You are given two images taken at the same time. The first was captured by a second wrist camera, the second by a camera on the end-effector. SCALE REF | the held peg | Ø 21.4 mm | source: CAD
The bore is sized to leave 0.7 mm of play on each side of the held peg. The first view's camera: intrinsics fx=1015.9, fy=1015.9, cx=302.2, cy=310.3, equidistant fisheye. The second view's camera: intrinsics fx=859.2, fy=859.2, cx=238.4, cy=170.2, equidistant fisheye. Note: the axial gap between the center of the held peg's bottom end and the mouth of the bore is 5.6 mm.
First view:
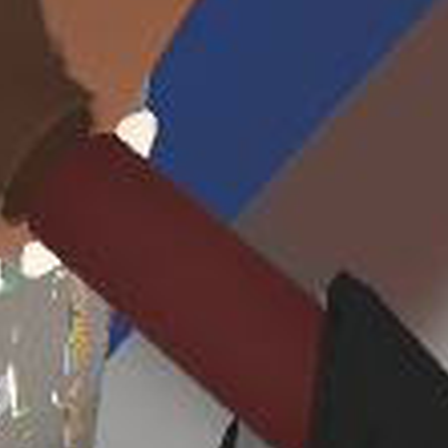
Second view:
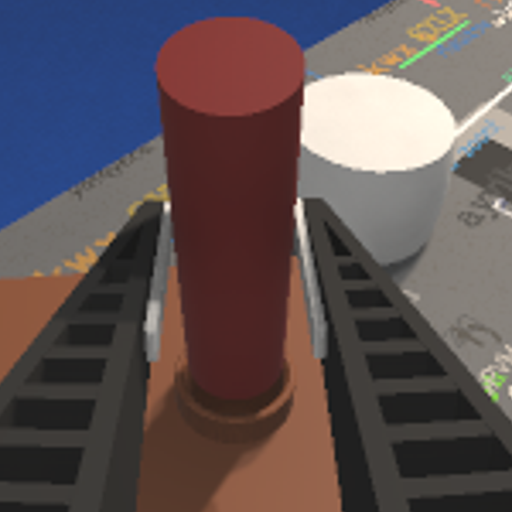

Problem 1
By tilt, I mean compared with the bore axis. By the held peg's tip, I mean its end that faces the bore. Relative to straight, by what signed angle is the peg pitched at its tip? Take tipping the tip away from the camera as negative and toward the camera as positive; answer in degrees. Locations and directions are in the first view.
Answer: -10°

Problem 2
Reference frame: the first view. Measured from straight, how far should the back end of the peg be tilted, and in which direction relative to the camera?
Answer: 10°, away from the camera
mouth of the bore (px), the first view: [51, 166]
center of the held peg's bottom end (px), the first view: [76, 187]
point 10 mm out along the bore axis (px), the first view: [97, 202]
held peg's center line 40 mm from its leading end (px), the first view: [258, 342]
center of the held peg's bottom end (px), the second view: [235, 356]
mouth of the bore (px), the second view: [235, 372]
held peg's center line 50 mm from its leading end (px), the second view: [233, 216]
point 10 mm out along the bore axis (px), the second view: [235, 343]
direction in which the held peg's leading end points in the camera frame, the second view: [0.01, 0.66, 0.75]
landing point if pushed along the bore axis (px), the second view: [235, 372]
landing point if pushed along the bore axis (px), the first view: [51, 167]

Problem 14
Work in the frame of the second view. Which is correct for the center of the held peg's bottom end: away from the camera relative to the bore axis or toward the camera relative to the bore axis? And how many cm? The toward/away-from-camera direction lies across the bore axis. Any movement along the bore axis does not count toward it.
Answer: 0.00 cm
